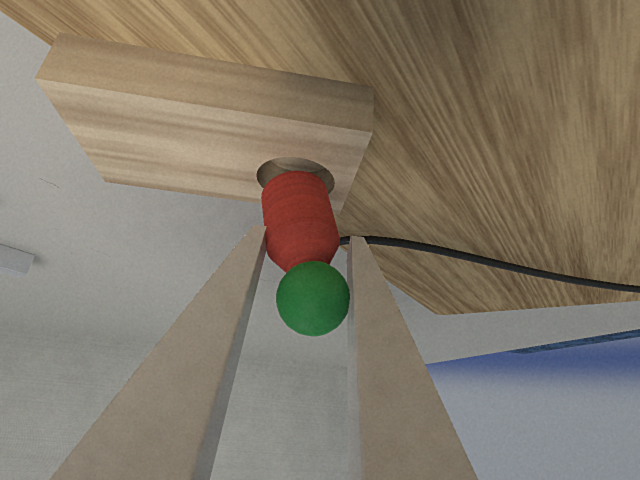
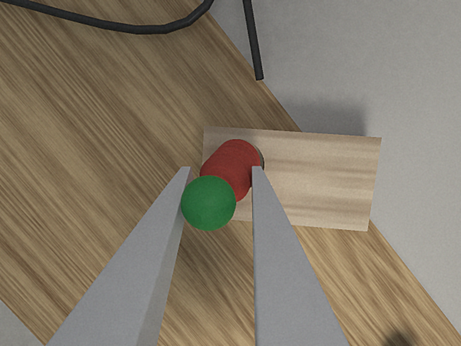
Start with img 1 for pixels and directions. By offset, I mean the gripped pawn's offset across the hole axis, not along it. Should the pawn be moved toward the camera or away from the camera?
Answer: toward the camera
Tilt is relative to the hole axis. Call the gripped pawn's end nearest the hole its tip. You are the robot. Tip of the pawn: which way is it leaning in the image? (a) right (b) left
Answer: b
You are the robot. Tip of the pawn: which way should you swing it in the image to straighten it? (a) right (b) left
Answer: a
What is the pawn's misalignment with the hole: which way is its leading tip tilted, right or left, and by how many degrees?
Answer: Left, 12 degrees
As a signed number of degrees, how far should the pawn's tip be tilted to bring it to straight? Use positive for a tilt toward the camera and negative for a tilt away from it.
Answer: +17°
